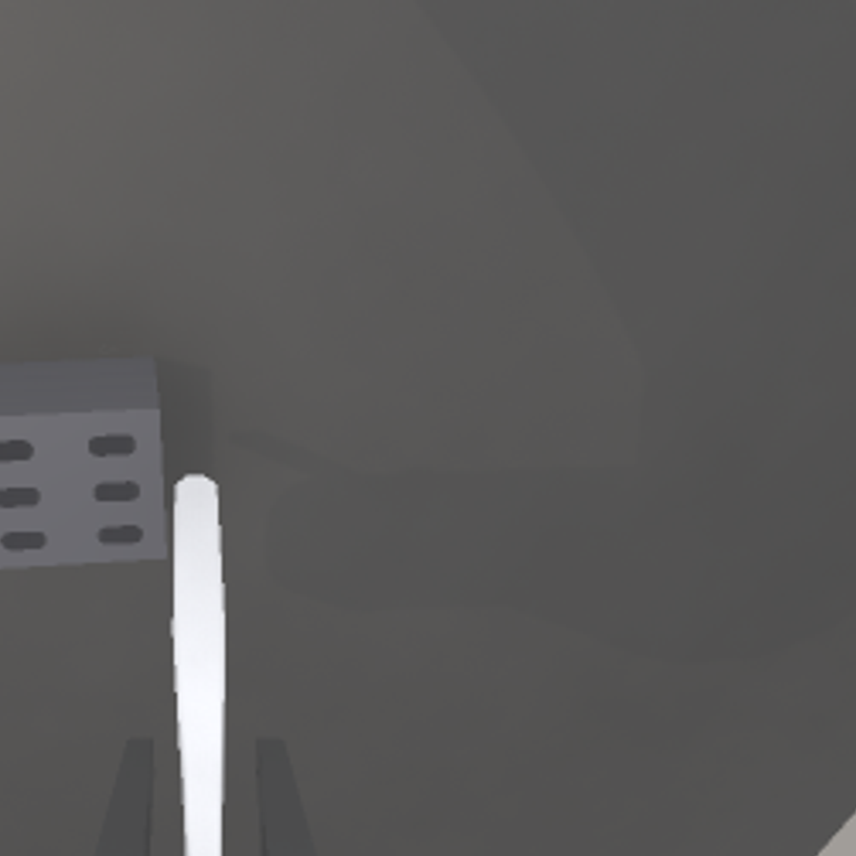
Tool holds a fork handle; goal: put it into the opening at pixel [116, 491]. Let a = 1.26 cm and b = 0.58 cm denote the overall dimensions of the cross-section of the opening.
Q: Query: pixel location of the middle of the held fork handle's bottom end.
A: (195, 480)

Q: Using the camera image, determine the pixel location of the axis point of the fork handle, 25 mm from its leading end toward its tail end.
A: (196, 534)

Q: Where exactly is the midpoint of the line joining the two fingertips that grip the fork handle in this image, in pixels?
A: (205, 754)

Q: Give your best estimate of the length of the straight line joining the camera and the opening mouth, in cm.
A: 22.8 cm

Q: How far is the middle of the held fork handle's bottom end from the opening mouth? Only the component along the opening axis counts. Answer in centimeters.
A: 0.04 cm

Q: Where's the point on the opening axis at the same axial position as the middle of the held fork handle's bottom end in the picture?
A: (116, 492)

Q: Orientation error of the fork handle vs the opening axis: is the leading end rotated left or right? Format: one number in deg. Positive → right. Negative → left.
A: +4

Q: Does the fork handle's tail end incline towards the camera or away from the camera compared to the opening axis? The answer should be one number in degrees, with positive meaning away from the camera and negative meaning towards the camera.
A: +3

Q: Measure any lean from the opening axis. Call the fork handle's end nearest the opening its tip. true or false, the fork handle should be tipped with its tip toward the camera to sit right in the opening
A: false
